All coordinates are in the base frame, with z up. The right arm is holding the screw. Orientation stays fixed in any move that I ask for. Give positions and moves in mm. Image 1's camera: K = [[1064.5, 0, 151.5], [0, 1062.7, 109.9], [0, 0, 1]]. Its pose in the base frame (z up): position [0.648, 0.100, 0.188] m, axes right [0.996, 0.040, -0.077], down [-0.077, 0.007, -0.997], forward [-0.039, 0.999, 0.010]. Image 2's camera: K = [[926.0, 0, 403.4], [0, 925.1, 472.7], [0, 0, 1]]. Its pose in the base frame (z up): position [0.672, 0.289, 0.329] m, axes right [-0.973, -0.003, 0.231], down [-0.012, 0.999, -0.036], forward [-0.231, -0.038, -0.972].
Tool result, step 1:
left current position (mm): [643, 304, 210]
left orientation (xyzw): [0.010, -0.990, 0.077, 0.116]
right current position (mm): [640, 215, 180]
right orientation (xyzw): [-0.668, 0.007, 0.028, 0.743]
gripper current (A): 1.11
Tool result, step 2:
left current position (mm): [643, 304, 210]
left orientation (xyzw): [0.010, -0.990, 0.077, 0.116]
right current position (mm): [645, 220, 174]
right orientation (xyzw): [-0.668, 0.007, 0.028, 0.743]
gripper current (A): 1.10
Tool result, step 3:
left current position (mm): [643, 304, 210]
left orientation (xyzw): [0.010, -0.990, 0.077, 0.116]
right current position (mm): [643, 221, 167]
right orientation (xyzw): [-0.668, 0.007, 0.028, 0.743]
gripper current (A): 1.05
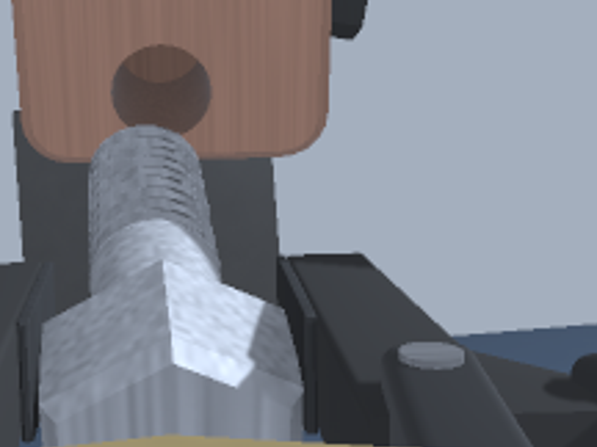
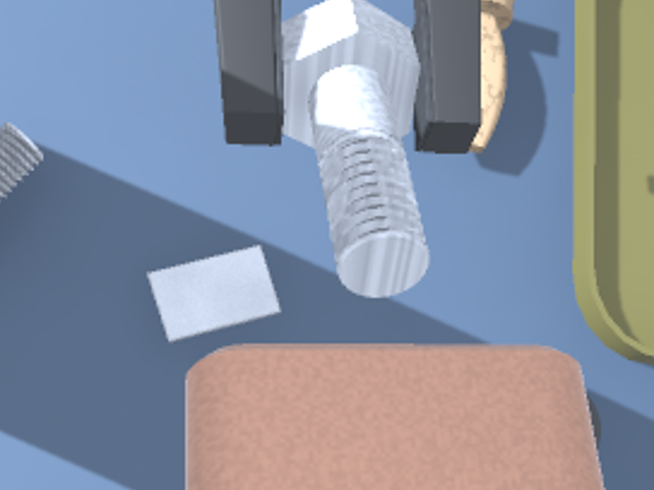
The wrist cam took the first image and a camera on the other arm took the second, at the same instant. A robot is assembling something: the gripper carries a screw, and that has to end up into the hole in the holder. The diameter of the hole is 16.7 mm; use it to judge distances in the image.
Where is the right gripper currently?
[643, 221, 167]

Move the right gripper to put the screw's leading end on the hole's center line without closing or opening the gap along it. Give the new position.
[646, 221, 168]
